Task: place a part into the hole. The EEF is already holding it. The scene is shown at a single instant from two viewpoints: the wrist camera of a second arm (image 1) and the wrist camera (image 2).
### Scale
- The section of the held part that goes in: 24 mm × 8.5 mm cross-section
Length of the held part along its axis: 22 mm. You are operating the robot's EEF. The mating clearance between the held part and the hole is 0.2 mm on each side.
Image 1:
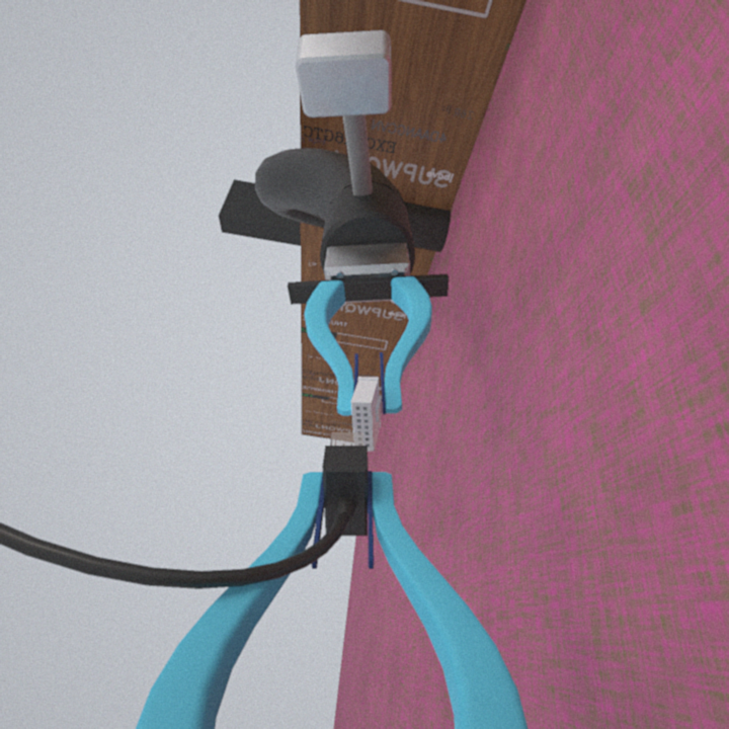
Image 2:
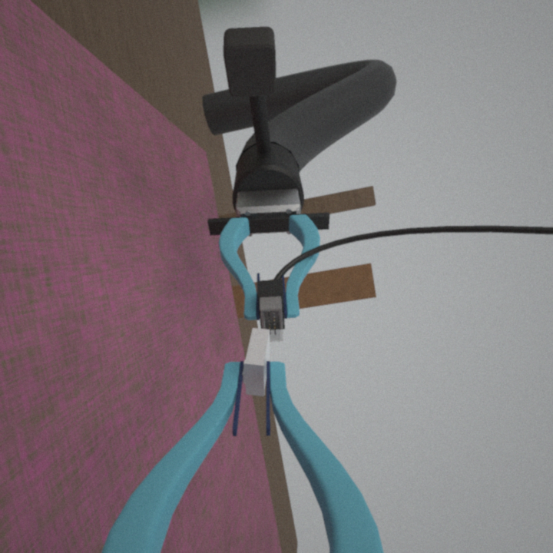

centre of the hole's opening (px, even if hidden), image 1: (348, 461)
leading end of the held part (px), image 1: (362, 427)
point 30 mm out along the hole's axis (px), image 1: (350, 420)
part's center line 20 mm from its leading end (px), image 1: (369, 403)
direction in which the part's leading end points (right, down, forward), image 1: [-0.15, 0.41, -0.90]
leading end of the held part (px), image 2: (261, 343)
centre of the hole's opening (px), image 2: (272, 326)
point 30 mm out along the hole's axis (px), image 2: (273, 371)
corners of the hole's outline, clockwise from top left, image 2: (262, 311), (279, 310), (280, 339), (265, 340)
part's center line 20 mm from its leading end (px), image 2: (255, 377)
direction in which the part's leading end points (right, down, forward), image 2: [0.11, -0.63, 0.76]
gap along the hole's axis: 16.2 mm
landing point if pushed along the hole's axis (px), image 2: (261, 320)
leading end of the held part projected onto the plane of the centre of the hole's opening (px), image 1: (362, 450)

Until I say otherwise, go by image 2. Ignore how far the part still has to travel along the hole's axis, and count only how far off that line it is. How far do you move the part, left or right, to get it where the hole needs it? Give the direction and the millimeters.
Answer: 5.9 mm right

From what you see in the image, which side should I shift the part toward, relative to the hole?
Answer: The right

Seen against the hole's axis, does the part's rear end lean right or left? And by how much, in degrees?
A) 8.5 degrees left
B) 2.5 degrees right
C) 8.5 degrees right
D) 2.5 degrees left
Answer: A

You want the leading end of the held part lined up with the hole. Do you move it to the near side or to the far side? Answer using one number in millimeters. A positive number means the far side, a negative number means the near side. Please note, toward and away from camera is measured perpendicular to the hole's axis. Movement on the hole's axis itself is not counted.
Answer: 4.8

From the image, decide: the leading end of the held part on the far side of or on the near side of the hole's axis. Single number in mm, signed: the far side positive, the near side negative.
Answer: -4.8

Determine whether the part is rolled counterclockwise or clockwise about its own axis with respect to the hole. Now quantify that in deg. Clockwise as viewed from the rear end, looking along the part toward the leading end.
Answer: clockwise, 3.4 degrees

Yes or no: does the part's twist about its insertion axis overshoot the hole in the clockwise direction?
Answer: Yes

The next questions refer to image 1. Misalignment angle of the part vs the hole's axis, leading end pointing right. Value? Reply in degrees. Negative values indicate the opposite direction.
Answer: -8.5

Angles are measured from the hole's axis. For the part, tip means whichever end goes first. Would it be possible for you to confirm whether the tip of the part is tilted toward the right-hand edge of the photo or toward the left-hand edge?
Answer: It is tilted toward the left-hand edge.

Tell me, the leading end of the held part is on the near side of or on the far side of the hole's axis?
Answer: near side

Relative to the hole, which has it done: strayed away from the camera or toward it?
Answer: toward
